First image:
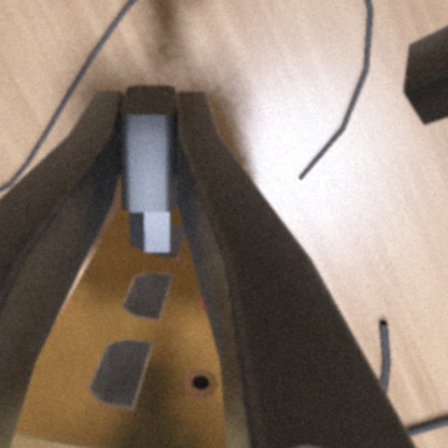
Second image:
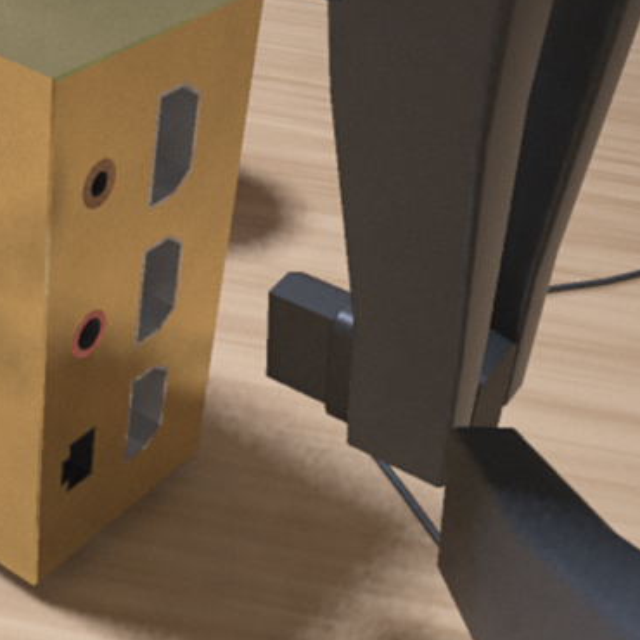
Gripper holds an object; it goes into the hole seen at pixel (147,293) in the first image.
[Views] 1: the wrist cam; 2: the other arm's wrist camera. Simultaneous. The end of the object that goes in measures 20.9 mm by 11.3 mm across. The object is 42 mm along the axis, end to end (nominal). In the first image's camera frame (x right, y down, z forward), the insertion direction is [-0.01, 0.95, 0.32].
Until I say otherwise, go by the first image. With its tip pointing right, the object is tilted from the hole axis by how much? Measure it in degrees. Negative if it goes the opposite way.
1

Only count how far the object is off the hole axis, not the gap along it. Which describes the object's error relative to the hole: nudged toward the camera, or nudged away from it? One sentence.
It's nudged toward the camera.

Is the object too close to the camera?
Yes.

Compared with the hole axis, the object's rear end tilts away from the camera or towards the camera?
Towards

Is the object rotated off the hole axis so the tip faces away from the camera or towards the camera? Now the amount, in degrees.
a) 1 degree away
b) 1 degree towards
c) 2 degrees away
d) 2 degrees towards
c

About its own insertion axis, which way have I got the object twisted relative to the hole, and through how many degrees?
Counterclockwise, through 10 degrees.

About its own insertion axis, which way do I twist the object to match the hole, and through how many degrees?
Clockwise, through 10 degrees.
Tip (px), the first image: [151, 230]
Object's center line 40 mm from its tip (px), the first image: [149, 104]
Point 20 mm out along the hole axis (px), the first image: [147, 242]
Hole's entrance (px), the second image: [159, 287]
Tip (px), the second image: [283, 318]
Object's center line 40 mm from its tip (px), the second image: [479, 405]
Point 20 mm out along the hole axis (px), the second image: [241, 327]
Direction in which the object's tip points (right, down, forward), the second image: [-0.80, -0.42, 0.43]
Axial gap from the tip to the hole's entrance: 30.3 mm
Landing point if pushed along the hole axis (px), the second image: [153, 255]
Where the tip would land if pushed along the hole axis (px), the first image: [151, 314]
